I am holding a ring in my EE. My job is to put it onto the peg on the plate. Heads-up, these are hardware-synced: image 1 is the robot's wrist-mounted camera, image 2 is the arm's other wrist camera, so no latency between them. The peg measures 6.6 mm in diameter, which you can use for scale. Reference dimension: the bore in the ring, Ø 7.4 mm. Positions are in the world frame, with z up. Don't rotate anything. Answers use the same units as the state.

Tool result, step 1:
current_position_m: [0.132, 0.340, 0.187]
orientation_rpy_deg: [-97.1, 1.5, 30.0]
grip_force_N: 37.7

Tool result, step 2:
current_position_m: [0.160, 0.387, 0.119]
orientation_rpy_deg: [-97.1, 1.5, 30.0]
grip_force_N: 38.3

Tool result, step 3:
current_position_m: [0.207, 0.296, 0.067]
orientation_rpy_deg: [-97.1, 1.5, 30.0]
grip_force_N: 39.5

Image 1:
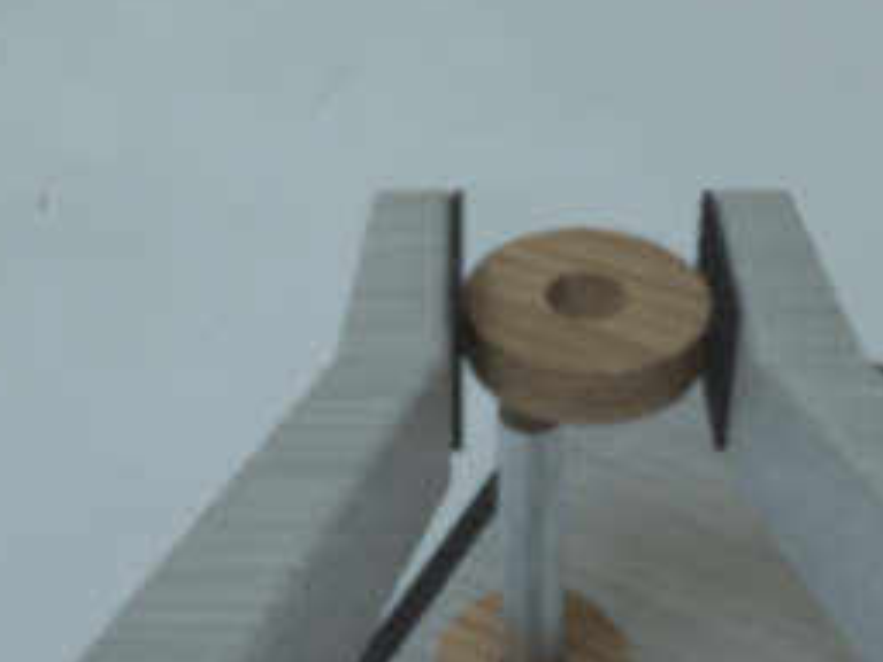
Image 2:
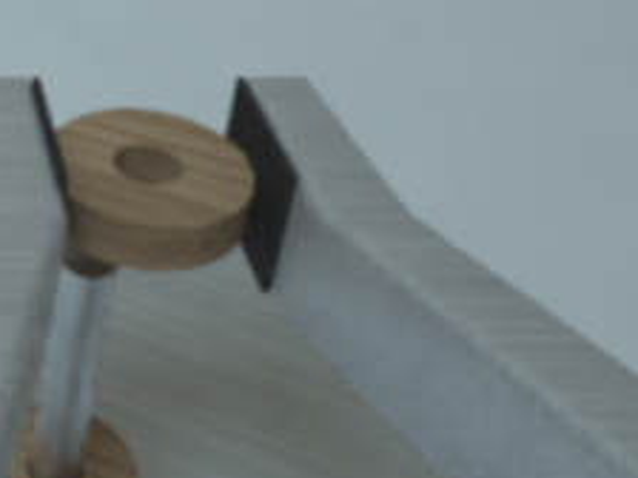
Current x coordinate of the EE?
0.207 m
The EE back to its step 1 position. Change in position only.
[-0.075, 0.044, 0.120]
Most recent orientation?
[-97.1, 1.5, 30.0]
